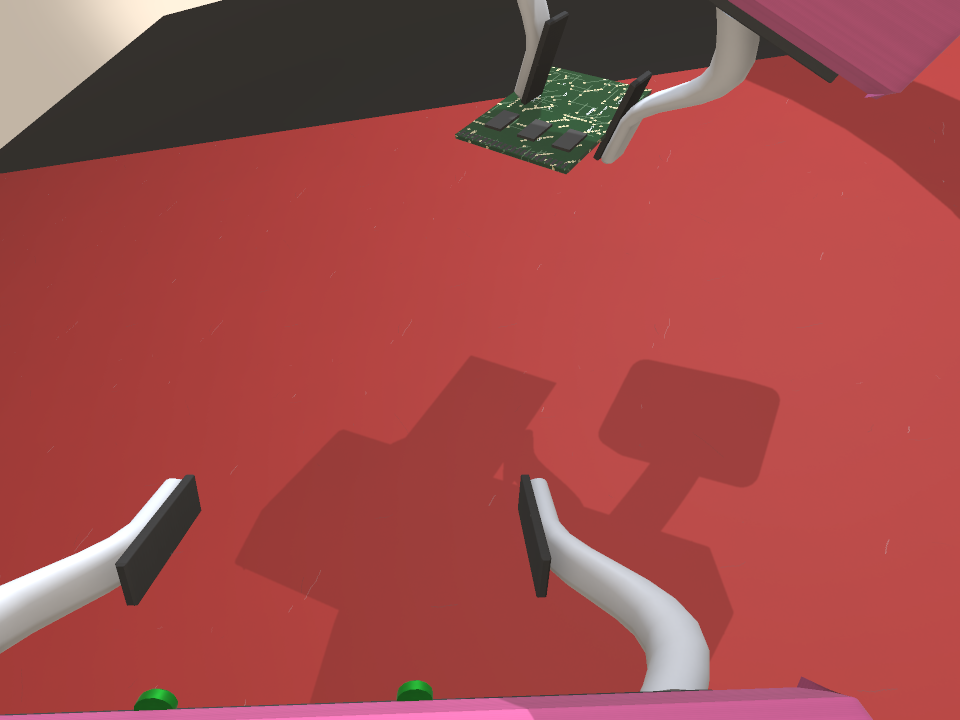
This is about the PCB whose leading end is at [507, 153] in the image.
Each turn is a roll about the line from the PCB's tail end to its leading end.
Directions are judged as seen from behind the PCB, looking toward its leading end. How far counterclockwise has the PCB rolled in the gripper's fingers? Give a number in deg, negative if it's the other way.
-18.9
